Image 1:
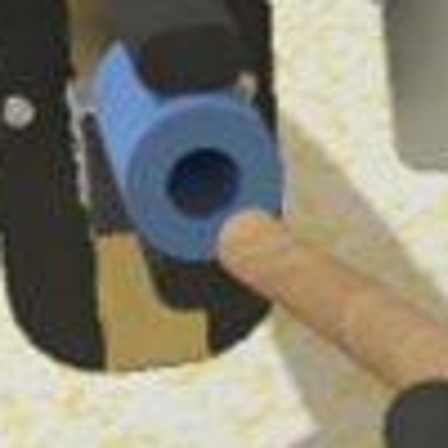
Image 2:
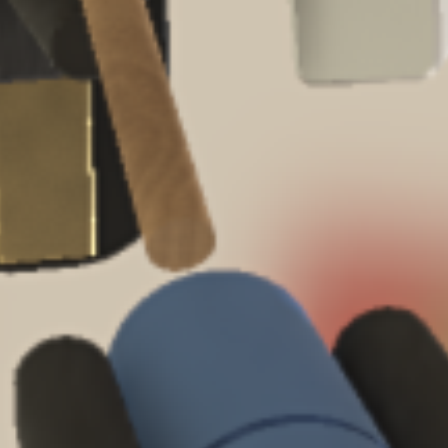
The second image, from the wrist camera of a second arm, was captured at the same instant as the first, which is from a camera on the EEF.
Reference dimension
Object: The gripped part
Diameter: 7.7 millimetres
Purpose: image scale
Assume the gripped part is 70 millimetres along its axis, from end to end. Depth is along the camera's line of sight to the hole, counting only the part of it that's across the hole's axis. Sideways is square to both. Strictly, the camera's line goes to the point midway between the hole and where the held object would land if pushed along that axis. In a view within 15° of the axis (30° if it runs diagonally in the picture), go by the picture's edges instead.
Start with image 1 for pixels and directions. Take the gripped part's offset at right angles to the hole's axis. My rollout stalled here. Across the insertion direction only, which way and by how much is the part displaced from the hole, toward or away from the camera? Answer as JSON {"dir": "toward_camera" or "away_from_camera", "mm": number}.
{"dir": "toward_camera", "mm": 1.8}
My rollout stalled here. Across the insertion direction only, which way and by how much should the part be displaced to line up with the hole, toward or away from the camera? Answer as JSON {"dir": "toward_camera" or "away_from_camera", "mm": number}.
{"dir": "away_from_camera", "mm": 1.8}
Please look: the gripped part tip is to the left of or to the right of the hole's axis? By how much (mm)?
Right, 1.8 mm
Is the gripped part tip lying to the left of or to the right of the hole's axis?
Right
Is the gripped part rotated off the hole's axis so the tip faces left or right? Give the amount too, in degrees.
Left, 17 degrees
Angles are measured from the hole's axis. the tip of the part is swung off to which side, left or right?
left
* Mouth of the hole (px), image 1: (204, 184)
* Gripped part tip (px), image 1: (248, 242)
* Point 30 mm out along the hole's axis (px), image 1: (249, 281)
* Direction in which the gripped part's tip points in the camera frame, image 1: [-0.46, -0.38, 0.81]
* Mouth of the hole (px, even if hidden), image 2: (210, 366)
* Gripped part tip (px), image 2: (181, 245)
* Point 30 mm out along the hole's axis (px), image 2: (150, 236)
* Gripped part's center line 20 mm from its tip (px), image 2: (149, 131)
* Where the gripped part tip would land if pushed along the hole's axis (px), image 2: (235, 354)
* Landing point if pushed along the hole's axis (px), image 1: (211, 165)
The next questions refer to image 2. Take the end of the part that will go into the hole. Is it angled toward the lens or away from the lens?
Away from the lens
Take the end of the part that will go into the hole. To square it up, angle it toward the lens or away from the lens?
Toward the lens
